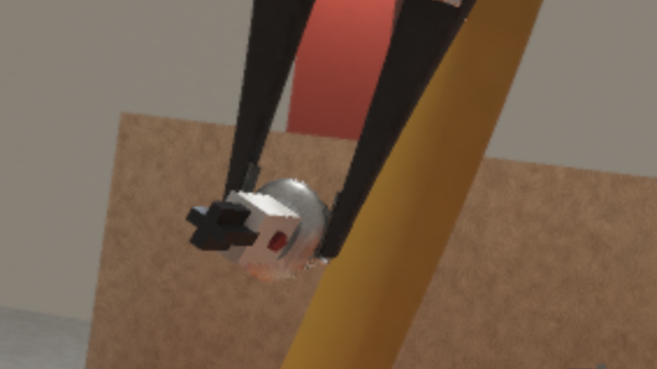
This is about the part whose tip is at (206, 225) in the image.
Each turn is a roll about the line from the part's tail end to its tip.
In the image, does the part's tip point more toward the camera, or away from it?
Toward

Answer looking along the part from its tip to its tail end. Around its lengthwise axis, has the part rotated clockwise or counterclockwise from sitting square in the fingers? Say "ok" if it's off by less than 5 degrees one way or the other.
Clockwise

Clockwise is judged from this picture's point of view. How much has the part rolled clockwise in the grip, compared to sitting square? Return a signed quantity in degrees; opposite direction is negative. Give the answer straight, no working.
14

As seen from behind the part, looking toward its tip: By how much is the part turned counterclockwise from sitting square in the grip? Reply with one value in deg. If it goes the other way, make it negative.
14
